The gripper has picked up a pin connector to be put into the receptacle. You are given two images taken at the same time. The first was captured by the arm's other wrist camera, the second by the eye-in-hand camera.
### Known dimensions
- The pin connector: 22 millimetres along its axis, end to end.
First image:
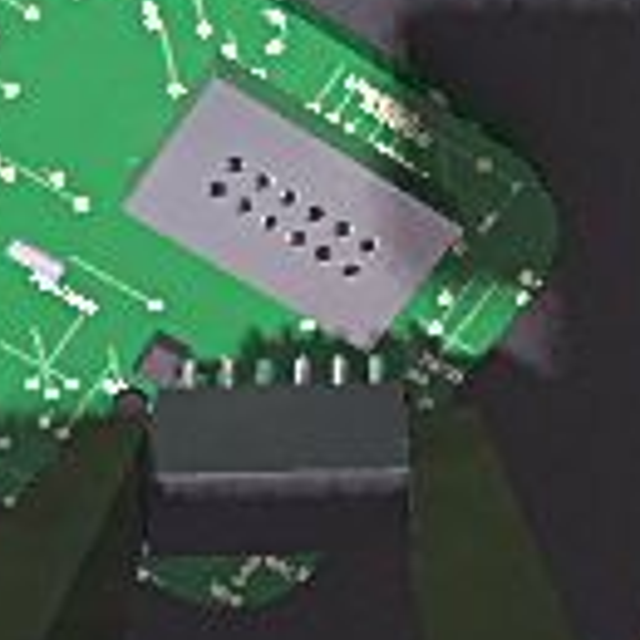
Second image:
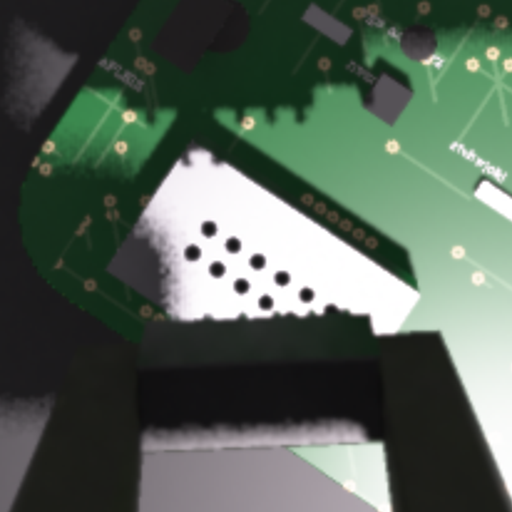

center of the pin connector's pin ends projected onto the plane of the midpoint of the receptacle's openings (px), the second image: [272, 266]
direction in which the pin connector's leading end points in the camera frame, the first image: [-0.01, -0.30, 0.95]
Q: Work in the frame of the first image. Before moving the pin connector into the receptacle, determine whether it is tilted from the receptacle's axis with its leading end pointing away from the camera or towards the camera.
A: away
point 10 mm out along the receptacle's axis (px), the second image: [257, 303]
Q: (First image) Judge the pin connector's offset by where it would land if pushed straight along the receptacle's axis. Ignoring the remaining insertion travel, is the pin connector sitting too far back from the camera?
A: Yes.
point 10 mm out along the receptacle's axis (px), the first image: [295, 261]
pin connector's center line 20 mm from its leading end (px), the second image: [260, 397]
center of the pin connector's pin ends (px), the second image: [260, 333]
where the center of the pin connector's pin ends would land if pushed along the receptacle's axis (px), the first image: [281, 234]
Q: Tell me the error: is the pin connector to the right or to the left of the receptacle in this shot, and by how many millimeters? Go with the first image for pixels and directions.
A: To the left, 1.4 millimeters
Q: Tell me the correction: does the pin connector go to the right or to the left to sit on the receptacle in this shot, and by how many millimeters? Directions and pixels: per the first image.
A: To the right, 1.4 millimeters
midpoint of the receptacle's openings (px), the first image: [293, 219]
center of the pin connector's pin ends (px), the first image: [285, 381]
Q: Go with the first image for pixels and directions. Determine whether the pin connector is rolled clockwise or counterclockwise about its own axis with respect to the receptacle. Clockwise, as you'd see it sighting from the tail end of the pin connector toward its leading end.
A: counterclockwise
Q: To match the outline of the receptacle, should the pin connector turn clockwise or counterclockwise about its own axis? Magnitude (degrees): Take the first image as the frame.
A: clockwise, 36°
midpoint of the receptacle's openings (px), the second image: [261, 282]
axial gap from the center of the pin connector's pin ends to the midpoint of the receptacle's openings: 30.5 mm
